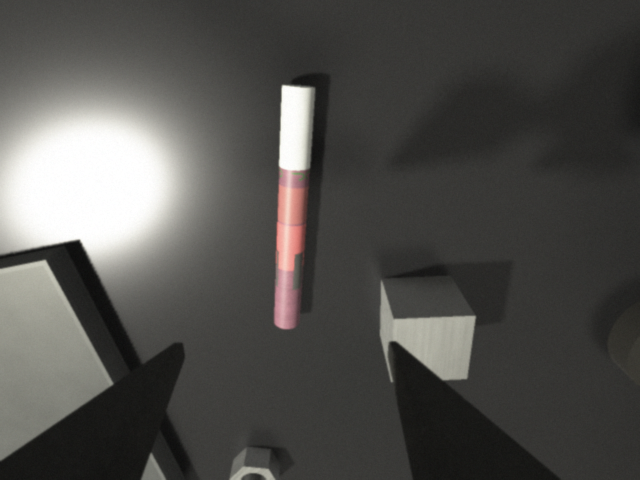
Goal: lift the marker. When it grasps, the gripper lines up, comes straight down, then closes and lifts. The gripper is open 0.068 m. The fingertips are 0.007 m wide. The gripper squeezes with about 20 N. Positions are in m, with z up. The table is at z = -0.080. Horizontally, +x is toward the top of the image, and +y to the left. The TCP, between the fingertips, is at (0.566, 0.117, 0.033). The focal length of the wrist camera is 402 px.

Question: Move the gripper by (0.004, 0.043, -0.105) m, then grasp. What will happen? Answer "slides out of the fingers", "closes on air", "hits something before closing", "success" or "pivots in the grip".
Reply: hits something before closing
